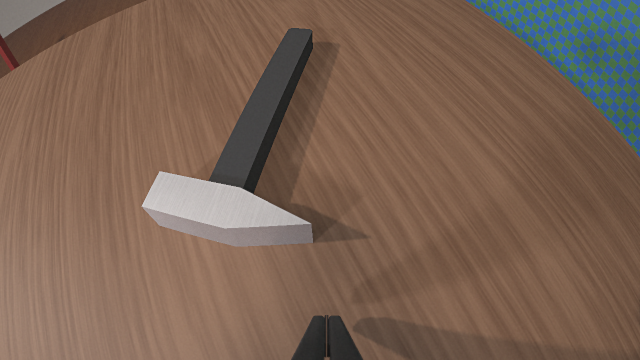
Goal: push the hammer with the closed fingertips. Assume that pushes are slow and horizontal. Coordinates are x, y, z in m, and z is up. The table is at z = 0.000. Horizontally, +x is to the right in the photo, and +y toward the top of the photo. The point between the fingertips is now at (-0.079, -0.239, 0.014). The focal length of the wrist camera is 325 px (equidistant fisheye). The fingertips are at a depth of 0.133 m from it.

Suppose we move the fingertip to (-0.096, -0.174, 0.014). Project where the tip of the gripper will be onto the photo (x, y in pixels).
(292, 195)

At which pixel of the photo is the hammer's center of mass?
(220, 197)

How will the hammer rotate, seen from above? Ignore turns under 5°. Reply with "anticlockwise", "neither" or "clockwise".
anticlockwise
